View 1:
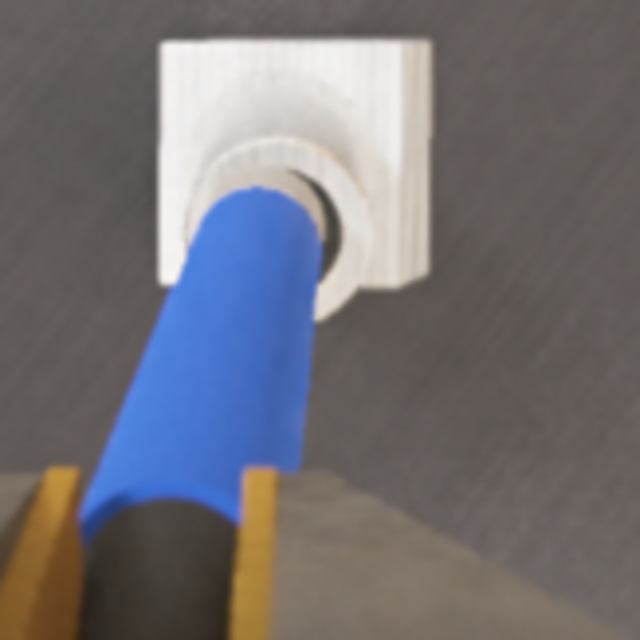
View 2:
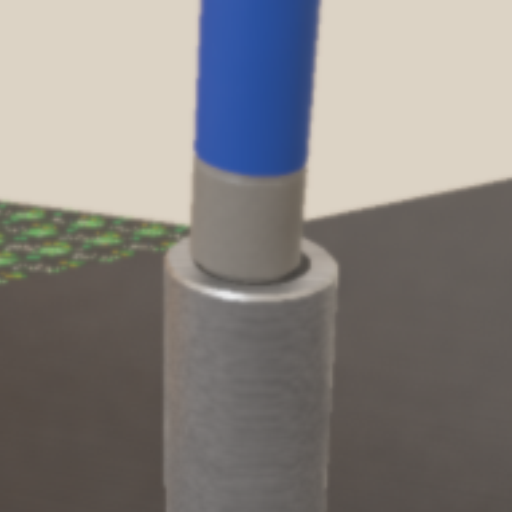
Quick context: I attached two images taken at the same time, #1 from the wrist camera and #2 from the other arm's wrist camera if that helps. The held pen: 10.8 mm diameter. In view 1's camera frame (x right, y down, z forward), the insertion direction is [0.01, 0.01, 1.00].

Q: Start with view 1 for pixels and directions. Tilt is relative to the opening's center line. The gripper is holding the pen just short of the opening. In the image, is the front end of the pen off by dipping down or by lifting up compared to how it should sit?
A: up
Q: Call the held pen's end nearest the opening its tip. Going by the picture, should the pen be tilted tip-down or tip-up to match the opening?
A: tip-down
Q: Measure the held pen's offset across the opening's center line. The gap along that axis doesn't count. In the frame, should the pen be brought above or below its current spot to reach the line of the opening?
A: Below
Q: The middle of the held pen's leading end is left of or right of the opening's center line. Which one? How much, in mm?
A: 1.2 mm left
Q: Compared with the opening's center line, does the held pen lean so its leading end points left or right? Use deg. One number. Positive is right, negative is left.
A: 2
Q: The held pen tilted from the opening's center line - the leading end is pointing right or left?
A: Right
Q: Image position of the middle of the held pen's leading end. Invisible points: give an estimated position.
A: (263, 224)
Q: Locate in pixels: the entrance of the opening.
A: (277, 233)
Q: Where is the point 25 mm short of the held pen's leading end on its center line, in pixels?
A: (248, 286)
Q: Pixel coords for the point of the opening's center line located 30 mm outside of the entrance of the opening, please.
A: (274, 300)
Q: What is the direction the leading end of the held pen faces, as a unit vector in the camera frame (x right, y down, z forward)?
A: [0.05, -0.03, 1.00]
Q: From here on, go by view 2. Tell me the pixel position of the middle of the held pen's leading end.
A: (244, 262)
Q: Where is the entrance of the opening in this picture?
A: (252, 260)
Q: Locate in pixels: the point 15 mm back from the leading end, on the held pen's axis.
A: (253, 120)
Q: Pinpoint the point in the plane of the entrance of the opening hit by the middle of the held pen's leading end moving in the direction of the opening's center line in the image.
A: (244, 265)
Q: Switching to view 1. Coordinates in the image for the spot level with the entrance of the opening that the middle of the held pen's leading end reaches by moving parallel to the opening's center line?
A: (263, 223)
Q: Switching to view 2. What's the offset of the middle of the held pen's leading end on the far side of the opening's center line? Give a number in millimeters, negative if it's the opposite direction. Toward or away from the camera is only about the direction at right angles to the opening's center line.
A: -1.3
